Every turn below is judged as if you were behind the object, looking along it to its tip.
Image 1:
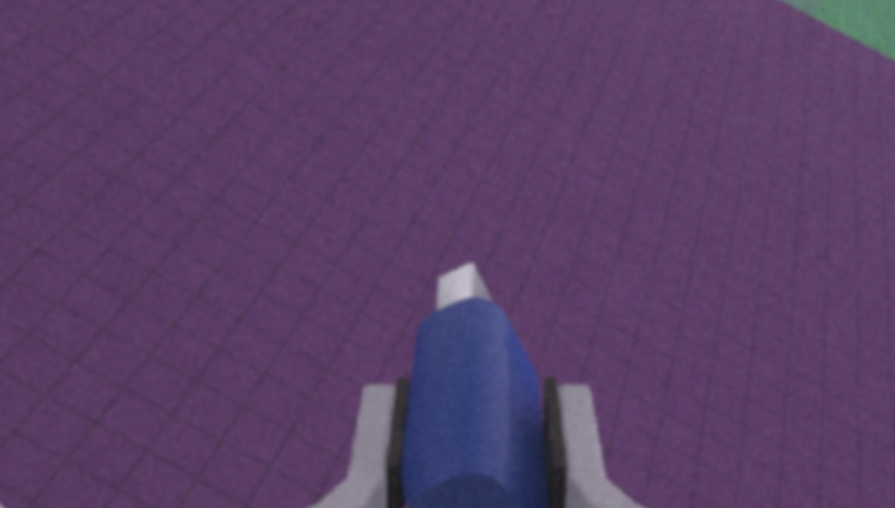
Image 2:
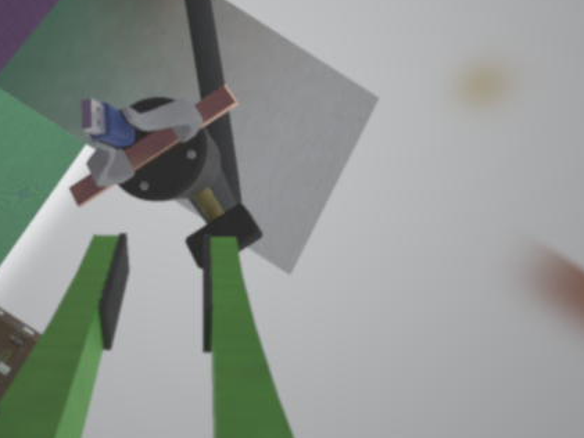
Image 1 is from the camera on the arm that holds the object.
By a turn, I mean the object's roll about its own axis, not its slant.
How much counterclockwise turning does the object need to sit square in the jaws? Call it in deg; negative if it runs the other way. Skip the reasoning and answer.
-25.9
